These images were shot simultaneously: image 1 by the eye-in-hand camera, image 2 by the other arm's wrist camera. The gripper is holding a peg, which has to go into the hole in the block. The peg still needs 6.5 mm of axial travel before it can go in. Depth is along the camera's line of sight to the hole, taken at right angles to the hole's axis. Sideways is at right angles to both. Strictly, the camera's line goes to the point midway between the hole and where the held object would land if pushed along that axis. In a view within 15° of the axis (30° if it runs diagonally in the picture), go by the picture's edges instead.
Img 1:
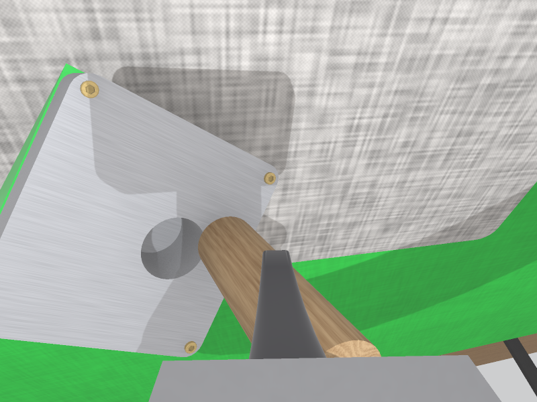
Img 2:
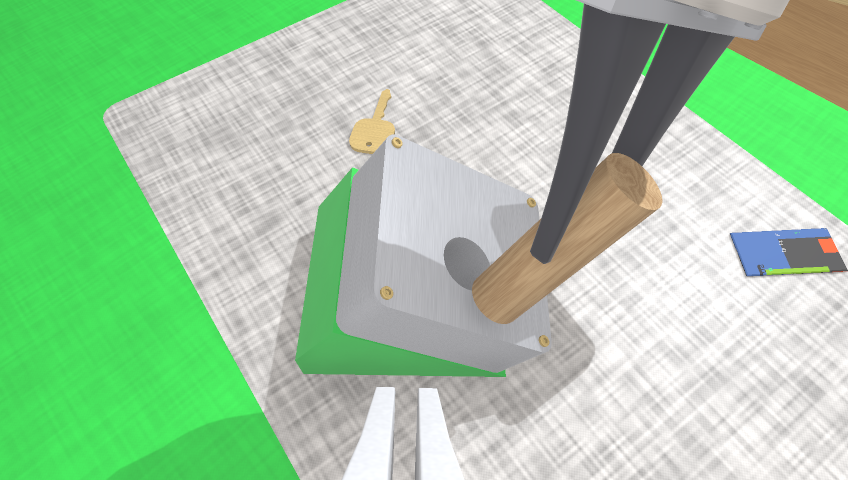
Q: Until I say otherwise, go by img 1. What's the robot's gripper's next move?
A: Swing the peg's tail end 6 deg toward the top of the picture and 4 deg further from the camera, pivoting on its leading end. Shift the peg 15.8 mm toward the bottom of the picture and 12.4 mm nearer to the camera. Then guide it straight in.
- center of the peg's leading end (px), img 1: (226, 244)
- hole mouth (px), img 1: (174, 248)
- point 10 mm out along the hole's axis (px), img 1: (183, 258)
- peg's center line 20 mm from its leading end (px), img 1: (243, 265)
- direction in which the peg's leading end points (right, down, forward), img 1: [-0.41, -0.30, 0.86]
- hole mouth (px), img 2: (467, 263)
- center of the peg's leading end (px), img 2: (495, 298)
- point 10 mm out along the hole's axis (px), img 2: (481, 254)
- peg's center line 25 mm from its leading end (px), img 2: (530, 269)
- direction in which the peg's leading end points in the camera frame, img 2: [-0.48, 0.55, 0.69]
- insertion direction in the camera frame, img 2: [-0.54, 0.44, 0.72]
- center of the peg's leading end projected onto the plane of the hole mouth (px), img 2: (486, 304)
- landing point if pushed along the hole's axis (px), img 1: (220, 238)
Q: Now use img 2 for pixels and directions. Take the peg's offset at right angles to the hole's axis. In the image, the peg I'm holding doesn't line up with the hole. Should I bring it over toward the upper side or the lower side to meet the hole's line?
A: upper
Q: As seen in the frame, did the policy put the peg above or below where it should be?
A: Below
